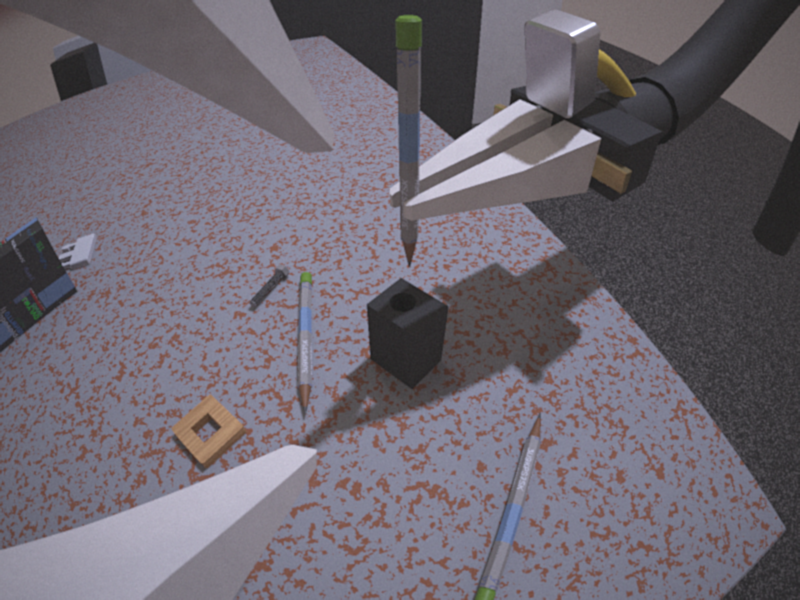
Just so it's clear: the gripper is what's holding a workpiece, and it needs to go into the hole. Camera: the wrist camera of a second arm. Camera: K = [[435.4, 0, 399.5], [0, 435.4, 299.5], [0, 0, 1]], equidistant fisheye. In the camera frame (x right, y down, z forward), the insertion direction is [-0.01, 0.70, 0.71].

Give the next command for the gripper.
Shift the workpiece 2.7 mm left and 4.7 mm away from the camera. Then guide it straight in.
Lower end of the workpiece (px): [409, 266]
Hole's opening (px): [403, 302]
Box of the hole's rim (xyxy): [389, 292, 416, 311]
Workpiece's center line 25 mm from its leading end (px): [409, 224]
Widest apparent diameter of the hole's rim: 27 px
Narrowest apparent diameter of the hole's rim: 19 px
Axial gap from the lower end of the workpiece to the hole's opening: 28.6 mm
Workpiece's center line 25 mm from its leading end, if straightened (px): [410, 223]
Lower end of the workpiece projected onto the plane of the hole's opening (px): [408, 308]
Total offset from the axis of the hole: 5.4 mm
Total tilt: 2°
